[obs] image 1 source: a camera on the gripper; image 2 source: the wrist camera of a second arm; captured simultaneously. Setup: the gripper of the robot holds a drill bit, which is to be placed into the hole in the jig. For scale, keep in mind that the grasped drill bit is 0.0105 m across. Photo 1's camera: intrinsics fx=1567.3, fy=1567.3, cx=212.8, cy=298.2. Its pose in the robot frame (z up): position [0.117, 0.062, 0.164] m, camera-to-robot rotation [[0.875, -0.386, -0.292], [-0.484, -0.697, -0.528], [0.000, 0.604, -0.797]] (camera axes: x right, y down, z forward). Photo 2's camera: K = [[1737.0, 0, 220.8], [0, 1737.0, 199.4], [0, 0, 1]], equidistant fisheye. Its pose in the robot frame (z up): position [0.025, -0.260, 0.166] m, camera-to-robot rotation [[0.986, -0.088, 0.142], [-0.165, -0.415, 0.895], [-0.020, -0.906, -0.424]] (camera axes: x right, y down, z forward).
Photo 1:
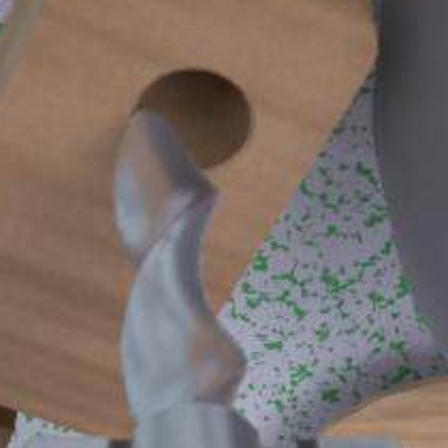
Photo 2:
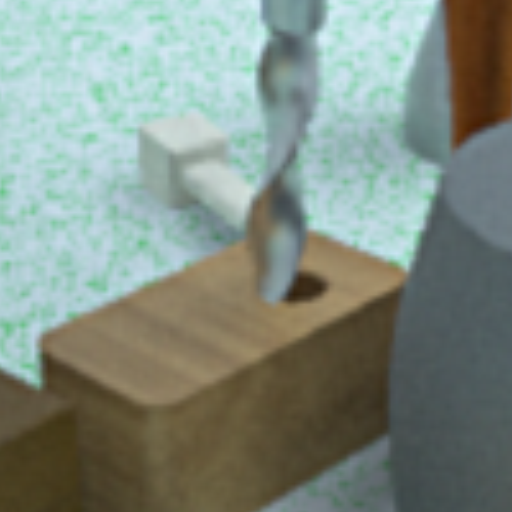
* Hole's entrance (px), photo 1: [192, 123]
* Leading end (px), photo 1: [163, 150]
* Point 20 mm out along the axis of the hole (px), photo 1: [190, 238]
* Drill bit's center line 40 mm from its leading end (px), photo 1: [188, 397]
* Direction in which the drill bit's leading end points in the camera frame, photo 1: [-0.08, -0.57, 0.82]
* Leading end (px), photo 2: [270, 289]
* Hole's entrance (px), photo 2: [292, 285]
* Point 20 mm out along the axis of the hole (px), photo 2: [292, 177]
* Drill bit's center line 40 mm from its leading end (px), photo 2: [289, 64]
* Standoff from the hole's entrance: 0.4 mm
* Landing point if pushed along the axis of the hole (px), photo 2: [270, 291]
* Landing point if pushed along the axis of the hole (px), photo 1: [163, 149]
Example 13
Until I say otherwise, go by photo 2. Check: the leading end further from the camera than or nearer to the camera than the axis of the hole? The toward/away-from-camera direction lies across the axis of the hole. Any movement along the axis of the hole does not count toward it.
Nearer
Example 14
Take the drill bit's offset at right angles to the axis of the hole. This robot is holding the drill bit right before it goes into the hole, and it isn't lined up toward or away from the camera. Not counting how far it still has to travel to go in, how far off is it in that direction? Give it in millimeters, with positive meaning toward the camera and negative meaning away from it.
+1.9 mm
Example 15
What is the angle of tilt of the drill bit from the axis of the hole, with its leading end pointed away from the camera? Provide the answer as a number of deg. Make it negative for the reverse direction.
-1
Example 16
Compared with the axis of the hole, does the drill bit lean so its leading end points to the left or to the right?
Left
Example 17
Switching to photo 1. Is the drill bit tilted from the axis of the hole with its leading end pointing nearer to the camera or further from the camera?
Further
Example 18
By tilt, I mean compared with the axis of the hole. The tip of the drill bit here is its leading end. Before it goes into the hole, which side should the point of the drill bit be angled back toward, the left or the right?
It should be angled back toward the right.
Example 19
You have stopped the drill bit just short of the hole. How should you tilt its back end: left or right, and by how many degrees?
Left, 4°
